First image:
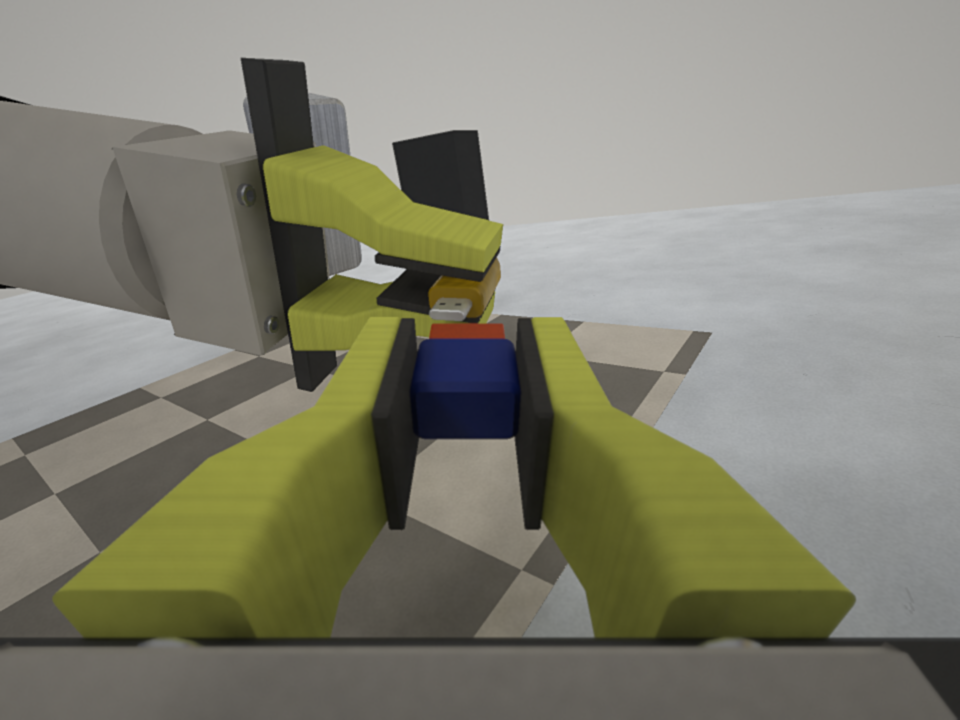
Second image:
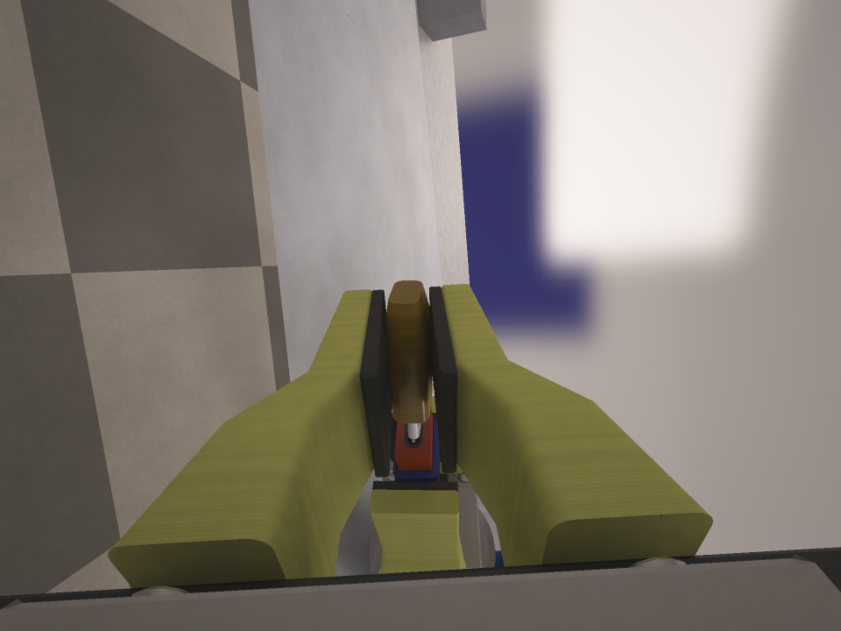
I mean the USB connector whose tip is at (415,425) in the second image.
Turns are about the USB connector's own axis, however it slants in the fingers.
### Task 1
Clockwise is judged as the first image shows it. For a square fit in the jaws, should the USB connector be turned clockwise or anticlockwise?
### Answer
clockwise
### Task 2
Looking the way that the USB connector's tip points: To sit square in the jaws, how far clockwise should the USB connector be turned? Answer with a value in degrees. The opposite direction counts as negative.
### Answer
-9
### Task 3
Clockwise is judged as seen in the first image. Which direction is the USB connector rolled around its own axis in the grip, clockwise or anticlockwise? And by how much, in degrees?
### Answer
anticlockwise, 9°
